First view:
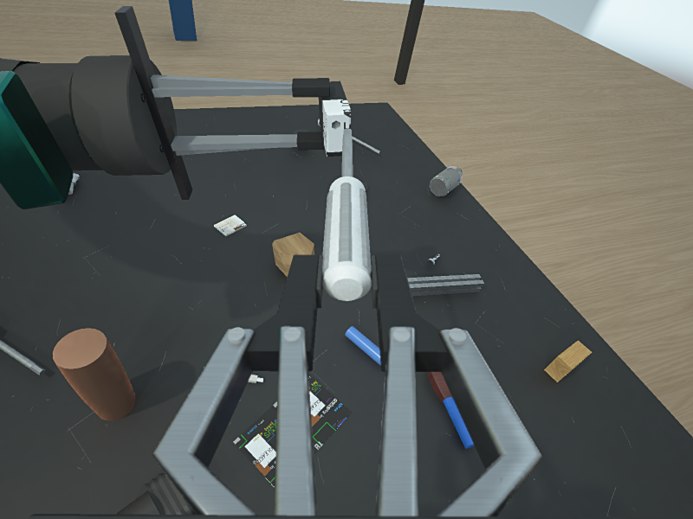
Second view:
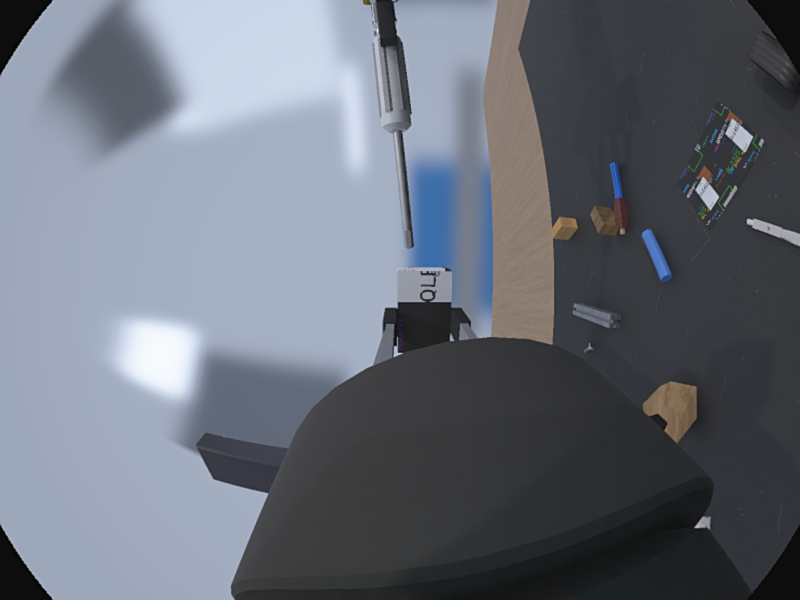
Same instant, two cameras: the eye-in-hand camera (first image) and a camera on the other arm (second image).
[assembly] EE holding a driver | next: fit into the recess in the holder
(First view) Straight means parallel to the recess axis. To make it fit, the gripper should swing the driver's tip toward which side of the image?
Left

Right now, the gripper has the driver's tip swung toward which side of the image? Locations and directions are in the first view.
Right

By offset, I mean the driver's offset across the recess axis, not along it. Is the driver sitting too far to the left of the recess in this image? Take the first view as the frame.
No

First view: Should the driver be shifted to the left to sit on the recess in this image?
Yes

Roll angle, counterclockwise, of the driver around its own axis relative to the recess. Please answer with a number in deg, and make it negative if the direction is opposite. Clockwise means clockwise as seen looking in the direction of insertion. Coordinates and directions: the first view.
-3

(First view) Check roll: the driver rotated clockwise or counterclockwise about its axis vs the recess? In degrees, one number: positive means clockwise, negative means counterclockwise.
3

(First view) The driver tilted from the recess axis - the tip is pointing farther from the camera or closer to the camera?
Farther

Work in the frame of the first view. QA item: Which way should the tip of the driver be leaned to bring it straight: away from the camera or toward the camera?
The tip should be leaned 8° toward the camera.
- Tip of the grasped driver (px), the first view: (347,132)
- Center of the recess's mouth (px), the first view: (336,125)
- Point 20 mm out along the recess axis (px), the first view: (340,141)
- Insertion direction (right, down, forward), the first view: [-0.15, -0.72, 0.68]
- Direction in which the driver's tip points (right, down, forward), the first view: [0.01, -0.65, 0.76]
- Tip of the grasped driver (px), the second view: (409,247)
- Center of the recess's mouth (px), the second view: (411,267)
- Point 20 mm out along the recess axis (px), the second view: (411,231)
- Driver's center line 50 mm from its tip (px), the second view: (400,160)
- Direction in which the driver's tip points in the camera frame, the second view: [0.10, 0.95, 0.31]
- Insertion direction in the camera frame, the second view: [0.00, 0.99, 0.16]
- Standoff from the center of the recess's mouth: 11.2 mm
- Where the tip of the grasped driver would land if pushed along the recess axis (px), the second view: (409,267)
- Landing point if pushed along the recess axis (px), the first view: (344,123)
